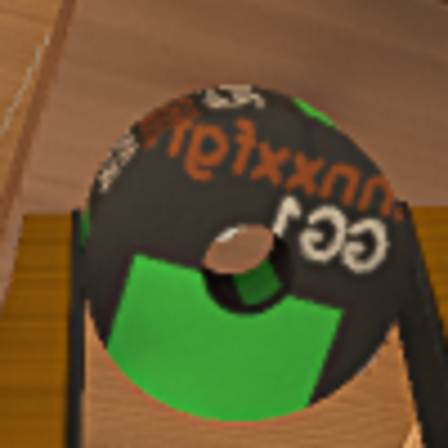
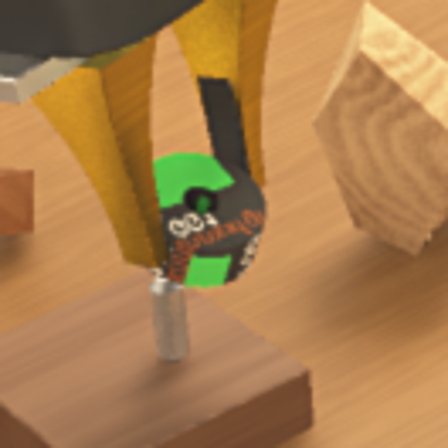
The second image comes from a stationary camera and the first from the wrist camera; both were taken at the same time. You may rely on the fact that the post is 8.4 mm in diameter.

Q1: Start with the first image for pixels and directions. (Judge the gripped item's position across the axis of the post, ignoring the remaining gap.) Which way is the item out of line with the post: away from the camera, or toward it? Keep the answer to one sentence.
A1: It is out of line toward the camera.
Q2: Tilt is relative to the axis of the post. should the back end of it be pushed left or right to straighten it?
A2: left
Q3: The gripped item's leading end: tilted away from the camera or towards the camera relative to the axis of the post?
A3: away
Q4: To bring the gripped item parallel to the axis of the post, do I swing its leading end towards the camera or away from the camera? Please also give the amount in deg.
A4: towards, 21 degrees
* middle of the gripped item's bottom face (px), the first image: (232, 233)
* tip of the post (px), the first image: (219, 224)
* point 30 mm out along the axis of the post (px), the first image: (244, 404)
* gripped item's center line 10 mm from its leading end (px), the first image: (244, 261)
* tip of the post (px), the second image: (165, 277)
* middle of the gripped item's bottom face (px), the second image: (190, 239)
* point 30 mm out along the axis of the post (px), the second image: (153, 169)
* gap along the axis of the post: 13 mm
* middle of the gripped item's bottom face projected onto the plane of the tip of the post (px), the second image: (195, 286)
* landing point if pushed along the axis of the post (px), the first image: (220, 163)
